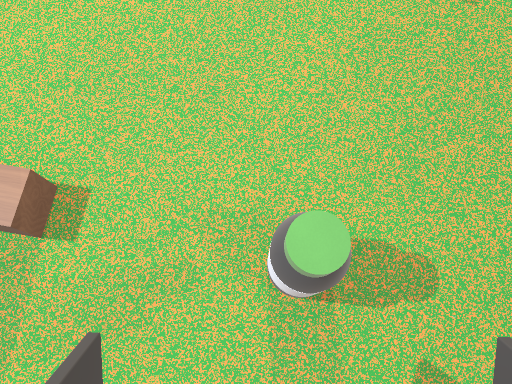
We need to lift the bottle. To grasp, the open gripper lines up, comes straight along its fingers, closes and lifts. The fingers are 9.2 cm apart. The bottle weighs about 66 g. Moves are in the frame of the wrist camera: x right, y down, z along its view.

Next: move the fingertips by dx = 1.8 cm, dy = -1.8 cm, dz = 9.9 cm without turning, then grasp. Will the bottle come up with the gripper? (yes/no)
yes

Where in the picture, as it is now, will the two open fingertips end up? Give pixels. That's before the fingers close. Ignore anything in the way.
(216, 241) and (410, 243)

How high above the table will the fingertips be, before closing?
6.8 cm

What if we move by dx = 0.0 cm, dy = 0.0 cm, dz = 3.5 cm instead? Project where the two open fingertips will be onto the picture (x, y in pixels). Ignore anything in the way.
(143, 322) and (430, 325)

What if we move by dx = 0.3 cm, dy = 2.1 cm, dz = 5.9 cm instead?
(169, 358) and (413, 361)

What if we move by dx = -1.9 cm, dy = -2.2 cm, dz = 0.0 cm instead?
(21, 274) and (410, 279)

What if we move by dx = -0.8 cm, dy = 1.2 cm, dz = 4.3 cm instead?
(127, 349) and (397, 352)
